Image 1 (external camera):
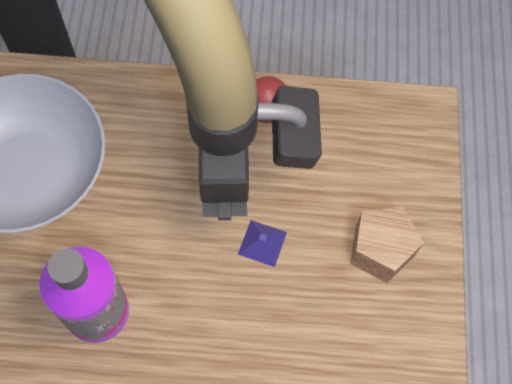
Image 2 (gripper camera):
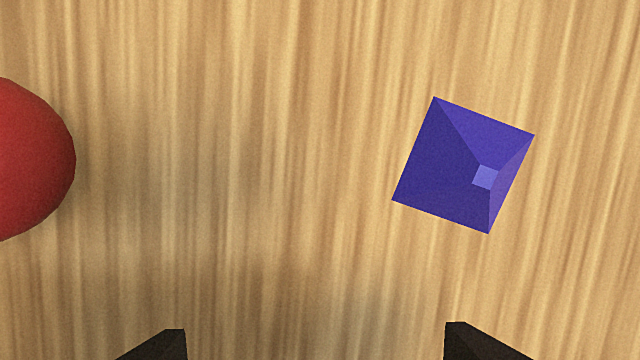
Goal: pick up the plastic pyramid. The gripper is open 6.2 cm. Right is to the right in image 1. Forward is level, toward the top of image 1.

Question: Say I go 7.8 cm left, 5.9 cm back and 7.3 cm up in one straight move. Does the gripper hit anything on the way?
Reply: No.
